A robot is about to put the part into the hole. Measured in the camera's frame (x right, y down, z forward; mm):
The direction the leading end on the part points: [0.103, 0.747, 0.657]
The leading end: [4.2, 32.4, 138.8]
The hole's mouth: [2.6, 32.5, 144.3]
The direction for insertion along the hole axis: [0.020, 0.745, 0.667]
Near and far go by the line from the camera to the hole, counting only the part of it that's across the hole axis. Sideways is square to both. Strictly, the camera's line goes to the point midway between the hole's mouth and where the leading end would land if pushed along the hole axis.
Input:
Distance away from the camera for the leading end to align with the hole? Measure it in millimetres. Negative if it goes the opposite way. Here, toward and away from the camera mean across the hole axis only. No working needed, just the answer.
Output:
+4.1
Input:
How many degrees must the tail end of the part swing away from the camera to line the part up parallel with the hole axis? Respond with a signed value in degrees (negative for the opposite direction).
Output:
0
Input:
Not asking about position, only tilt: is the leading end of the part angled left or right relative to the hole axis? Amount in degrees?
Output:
5° right
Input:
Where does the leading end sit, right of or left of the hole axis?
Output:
Right
